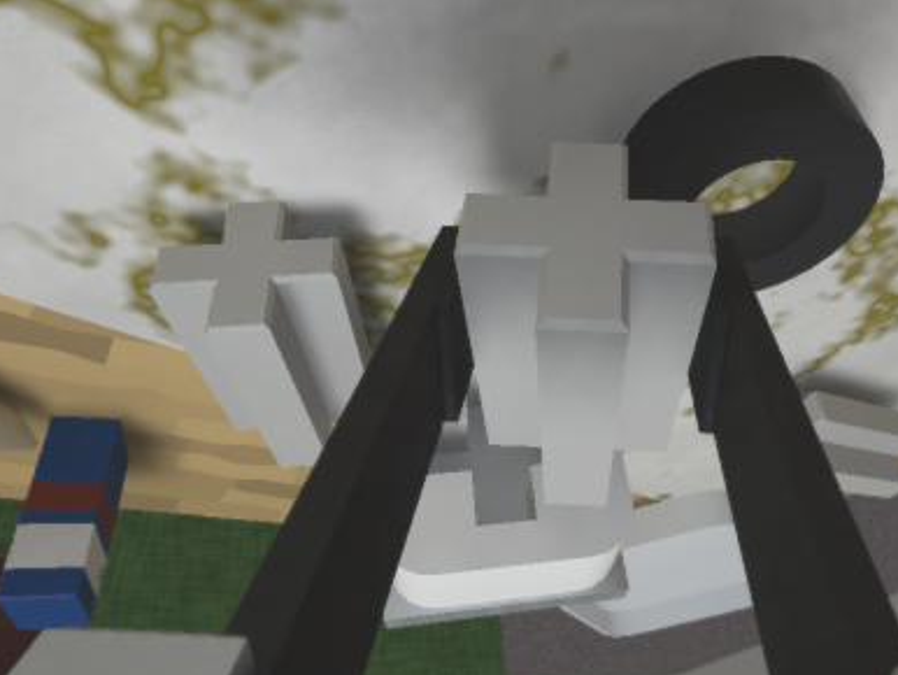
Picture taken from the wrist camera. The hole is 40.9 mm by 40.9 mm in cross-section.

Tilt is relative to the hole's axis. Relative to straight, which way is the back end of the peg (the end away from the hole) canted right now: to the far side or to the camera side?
Camera side

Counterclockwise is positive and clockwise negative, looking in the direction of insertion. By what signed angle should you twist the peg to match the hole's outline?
+11°

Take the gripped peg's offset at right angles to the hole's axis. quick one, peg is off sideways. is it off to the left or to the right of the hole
to the right

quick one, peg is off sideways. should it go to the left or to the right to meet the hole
to the left

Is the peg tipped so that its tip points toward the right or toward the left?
Its tip points toward the right.

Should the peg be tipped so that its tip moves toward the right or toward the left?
Its tip should move toward the left.

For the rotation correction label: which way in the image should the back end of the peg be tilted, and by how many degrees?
Right, 6°

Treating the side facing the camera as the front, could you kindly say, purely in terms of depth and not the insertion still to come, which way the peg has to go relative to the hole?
Toward the front

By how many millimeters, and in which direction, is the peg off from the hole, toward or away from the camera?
3.2 mm away from the camera

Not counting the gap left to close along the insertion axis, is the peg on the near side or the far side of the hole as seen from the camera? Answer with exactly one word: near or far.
far
